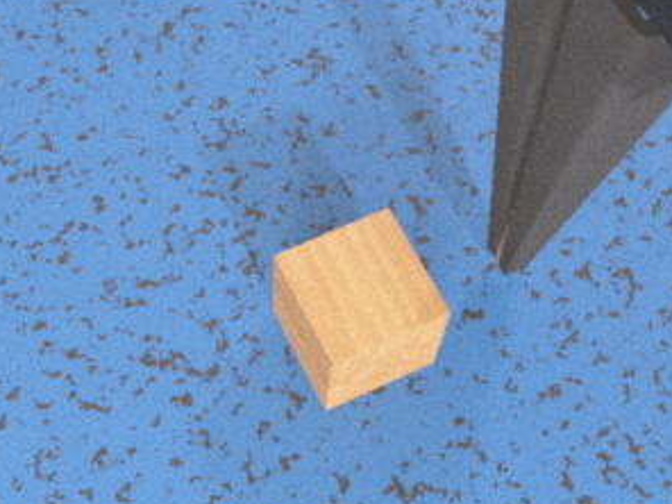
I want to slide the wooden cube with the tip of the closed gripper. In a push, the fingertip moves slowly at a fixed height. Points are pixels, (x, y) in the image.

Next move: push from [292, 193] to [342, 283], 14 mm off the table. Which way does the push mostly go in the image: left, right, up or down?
down

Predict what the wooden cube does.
It slides along with almost no turn.
